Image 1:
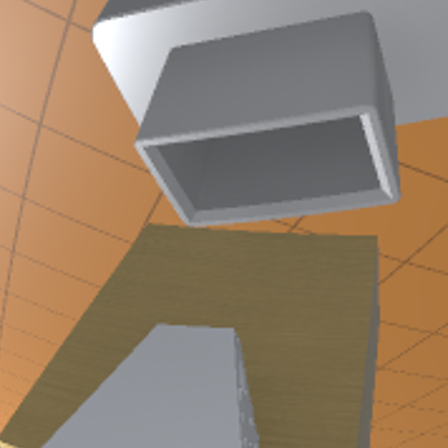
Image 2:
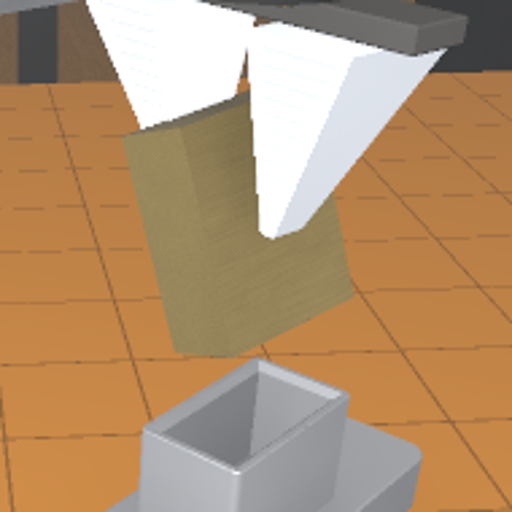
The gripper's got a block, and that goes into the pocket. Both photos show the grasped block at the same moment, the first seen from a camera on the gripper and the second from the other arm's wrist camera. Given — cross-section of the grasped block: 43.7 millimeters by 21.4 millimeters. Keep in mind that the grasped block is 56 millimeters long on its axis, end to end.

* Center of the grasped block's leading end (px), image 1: (263,276)
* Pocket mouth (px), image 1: (268,175)
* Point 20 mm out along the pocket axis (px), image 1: (259,250)
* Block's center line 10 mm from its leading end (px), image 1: (252,309)
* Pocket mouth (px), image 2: (248,410)
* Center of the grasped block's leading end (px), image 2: (264,325)
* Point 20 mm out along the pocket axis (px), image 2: (256,343)
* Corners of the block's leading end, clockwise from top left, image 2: (174,353), (292,295), (354,297), (233,358)
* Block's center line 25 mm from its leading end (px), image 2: (244,230)
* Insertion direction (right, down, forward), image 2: [0.01, 0.85, 0.53]
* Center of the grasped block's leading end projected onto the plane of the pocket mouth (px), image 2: (254,410)
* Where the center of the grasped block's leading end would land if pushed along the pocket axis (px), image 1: (275,179)
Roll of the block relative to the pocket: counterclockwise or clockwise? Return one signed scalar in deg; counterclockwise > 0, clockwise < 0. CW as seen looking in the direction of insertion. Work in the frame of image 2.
-10
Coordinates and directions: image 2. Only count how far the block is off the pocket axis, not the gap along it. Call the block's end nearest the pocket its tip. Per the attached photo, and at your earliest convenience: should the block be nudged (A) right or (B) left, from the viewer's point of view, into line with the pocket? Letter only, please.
B
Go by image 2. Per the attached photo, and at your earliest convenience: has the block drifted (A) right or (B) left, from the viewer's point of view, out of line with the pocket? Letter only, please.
A
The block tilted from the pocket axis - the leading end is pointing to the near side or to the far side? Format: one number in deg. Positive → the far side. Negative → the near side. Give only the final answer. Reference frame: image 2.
-10
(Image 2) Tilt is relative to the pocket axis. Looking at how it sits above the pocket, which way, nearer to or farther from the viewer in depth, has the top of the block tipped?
Away from the viewer
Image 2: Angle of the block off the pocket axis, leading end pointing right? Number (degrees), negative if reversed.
18
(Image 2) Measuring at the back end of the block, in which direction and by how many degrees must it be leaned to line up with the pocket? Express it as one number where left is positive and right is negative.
-18°
